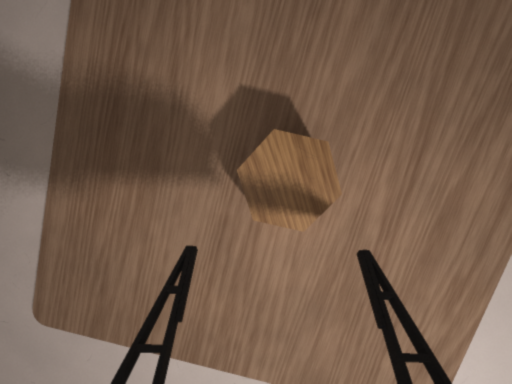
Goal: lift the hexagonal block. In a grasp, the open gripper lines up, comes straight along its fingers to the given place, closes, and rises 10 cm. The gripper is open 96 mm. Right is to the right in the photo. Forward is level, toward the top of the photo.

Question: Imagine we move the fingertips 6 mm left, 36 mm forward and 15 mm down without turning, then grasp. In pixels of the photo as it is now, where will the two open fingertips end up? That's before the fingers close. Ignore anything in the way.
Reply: (193, 186) and (342, 188)

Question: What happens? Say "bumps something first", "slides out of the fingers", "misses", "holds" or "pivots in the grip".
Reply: misses
